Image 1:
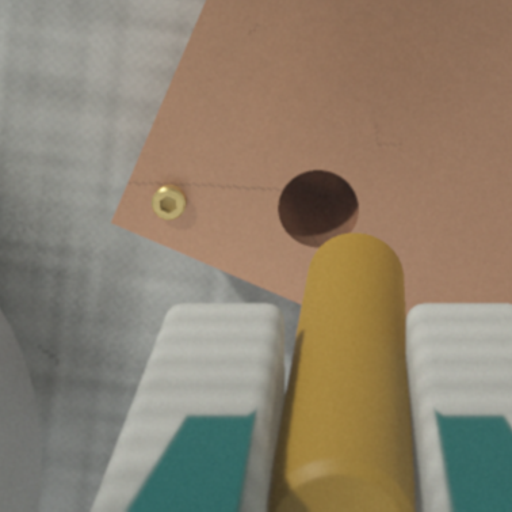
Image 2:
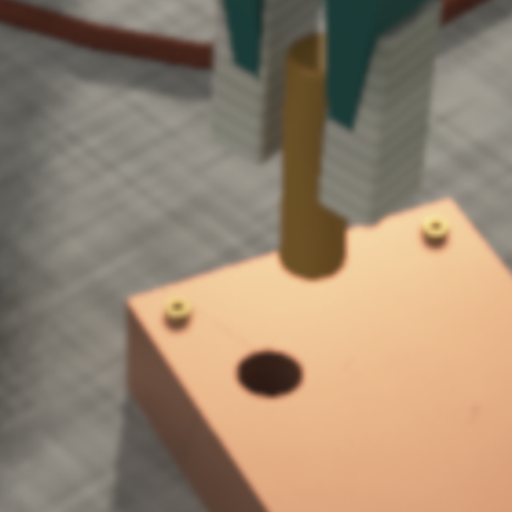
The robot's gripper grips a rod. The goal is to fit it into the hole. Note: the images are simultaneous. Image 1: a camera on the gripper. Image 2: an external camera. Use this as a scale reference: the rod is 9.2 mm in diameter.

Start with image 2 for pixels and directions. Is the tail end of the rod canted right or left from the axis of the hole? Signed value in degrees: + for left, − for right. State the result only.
0.8

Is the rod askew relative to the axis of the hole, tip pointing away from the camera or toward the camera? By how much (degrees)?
1.1° toward

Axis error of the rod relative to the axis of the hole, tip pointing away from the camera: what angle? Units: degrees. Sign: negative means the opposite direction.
-1.1

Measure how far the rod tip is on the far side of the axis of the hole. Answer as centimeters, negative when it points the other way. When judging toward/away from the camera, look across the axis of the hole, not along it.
-0.11

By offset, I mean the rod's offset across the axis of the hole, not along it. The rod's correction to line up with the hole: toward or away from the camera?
Away

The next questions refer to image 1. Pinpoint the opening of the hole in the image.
(318, 209)

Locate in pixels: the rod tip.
(355, 276)

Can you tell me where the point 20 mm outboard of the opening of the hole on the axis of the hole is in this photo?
(309, 283)

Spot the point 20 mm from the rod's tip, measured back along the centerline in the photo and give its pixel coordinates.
(348, 391)

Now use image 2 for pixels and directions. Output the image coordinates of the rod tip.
(312, 261)

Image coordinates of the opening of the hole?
(269, 373)

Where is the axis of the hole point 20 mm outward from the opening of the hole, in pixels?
(275, 269)

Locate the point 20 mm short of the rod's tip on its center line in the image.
(317, 147)

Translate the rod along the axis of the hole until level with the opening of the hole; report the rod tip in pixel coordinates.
(304, 381)

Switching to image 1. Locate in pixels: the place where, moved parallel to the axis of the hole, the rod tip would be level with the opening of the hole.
(357, 192)

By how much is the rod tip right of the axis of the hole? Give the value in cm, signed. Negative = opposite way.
0.45

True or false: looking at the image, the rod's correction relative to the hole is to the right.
False
